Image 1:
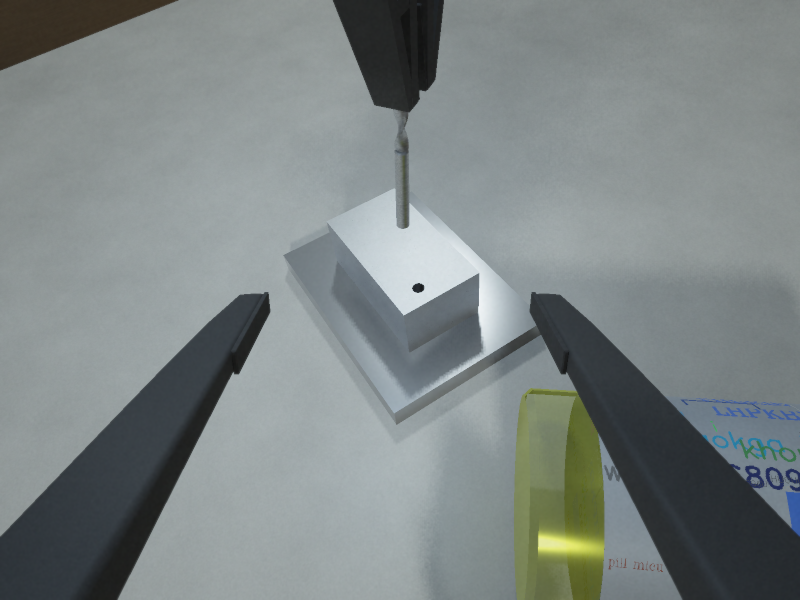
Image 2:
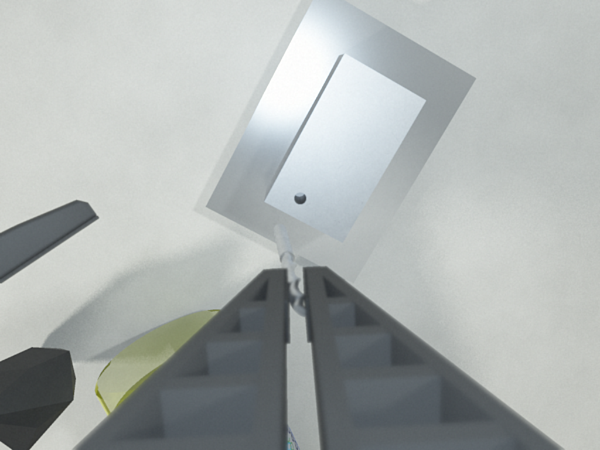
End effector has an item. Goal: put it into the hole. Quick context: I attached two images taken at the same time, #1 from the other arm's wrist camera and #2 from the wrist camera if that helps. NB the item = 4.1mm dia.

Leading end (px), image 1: [403, 225]
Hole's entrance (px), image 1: [418, 287]
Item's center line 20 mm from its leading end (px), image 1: [402, 172]
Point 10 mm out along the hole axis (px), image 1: [416, 270]
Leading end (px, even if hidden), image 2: [279, 229]
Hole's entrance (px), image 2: [300, 198]
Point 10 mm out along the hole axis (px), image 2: [300, 204]
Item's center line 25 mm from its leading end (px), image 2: [286, 256]
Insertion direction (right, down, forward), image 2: [-0.02, -0.25, 0.97]
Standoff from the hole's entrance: 40 mm
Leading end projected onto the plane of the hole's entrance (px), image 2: [280, 202]
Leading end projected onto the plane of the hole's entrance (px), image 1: [412, 303]

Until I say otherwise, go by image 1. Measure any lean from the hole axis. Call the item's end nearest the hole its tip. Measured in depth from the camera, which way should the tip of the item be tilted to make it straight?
Away from the camera

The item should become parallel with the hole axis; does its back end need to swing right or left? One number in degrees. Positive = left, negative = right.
+5

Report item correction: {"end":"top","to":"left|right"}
{"end":"top","to":"left"}

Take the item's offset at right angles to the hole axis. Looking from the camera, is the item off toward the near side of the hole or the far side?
Near side

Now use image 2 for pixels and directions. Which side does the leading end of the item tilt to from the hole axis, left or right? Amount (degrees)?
5° left

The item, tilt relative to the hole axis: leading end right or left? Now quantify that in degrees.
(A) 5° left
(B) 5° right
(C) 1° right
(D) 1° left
A
